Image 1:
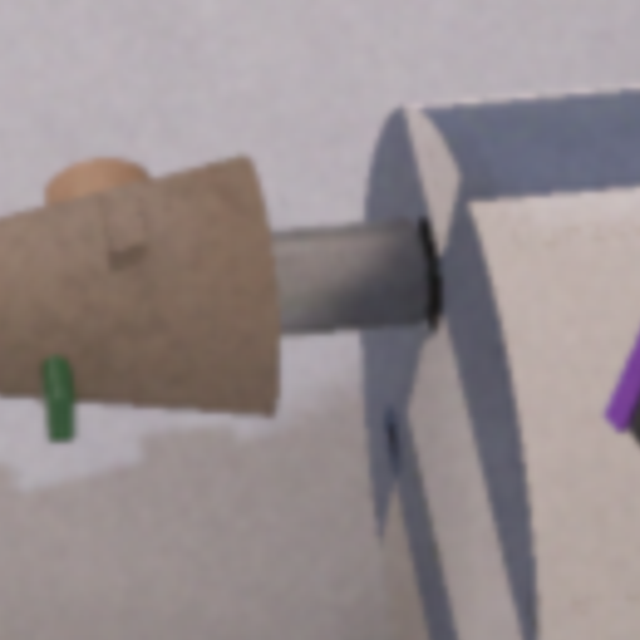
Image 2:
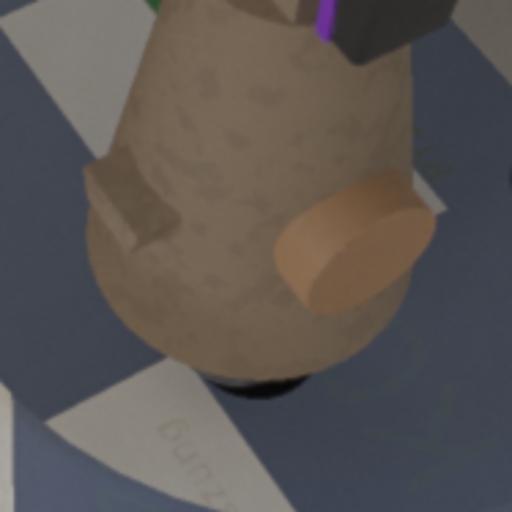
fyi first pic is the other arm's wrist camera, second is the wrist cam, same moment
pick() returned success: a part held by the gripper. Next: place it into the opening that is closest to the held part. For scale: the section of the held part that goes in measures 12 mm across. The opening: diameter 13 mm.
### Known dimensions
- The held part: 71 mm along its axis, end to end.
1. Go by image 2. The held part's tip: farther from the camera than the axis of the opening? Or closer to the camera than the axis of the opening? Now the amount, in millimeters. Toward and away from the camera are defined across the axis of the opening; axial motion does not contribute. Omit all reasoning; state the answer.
Closer, 1 mm
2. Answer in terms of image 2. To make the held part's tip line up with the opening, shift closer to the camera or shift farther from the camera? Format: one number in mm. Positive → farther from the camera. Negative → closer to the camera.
+1
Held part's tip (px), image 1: (415,271)
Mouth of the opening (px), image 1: (429,273)
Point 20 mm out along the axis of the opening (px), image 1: (250,289)
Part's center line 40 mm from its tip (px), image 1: (54,303)
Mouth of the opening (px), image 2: (253,340)
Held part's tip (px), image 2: (233,333)
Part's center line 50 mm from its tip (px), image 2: (288,3)
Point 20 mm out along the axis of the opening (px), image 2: (274,228)
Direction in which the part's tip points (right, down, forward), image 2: [0.00, 0.59, 0.81]
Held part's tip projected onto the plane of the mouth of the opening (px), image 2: (231,343)
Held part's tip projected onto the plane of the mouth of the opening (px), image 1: (432,269)
